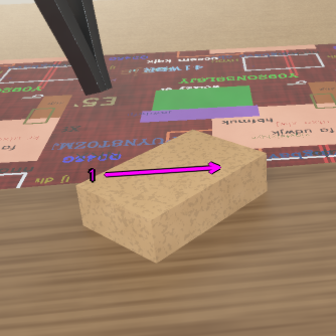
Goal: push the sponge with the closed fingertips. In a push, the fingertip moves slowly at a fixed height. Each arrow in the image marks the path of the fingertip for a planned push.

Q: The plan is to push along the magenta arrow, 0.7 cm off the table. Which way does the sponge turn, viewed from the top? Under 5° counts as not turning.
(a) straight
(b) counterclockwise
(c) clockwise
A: c

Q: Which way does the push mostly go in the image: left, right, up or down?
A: right
